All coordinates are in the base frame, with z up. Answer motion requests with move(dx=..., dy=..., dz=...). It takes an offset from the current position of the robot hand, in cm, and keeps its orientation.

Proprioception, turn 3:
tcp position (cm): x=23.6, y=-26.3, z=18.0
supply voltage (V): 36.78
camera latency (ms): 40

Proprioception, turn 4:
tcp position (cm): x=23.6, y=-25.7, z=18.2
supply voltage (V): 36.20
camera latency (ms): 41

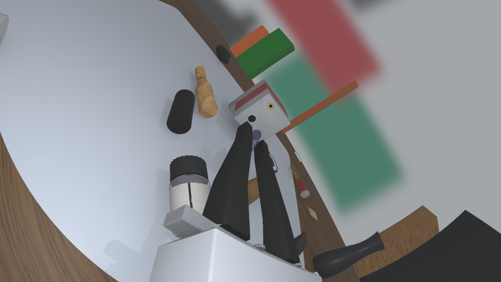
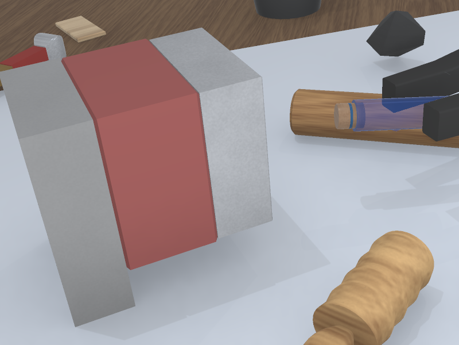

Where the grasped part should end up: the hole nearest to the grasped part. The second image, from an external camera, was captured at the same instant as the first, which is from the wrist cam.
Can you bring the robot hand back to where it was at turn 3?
move(dx=0.0, dy=-0.6, dz=-0.2)
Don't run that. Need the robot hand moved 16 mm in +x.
move(dx=1.6, dy=0.0, dz=0.0)
